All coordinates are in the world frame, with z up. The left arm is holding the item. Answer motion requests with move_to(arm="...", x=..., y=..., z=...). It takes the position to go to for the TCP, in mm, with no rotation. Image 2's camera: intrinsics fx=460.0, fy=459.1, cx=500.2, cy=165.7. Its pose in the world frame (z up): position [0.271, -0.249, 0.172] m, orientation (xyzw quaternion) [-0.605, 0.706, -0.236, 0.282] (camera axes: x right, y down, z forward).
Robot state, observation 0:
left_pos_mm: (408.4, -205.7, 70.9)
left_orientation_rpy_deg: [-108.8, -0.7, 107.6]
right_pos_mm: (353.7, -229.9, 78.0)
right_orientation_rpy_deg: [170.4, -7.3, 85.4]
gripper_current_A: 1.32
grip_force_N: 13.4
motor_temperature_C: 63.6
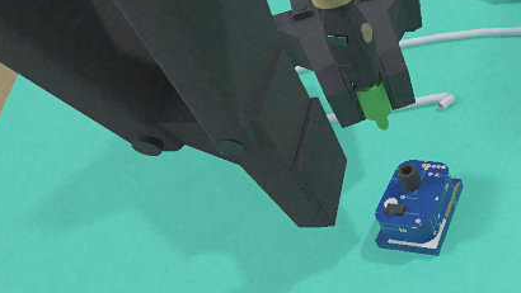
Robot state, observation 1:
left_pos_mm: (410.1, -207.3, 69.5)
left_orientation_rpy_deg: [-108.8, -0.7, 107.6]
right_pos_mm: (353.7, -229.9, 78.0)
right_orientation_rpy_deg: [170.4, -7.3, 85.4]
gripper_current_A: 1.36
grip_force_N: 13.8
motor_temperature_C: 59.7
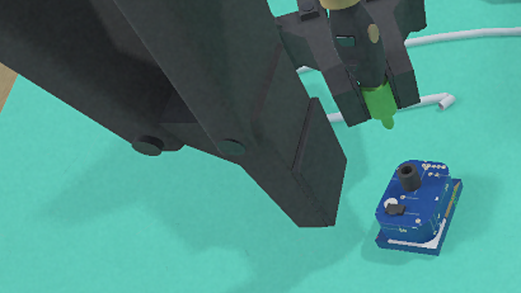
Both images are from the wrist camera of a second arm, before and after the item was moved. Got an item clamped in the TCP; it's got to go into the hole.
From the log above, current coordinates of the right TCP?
(353.7, -229.9, 78.0)
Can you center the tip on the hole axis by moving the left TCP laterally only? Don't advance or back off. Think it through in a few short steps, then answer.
Now at (410.1, -207.3, 69.5)
Move by (-0.1, 0.1, 0.0)
x: 410.1 - 0.1 = 410.0
y: -207.3 + 0.1 = -207.2
z: 69.5 + 0.0 = 69.5
=> move_to(arm="left", x=410.0, y=-207.2, z=69.5)
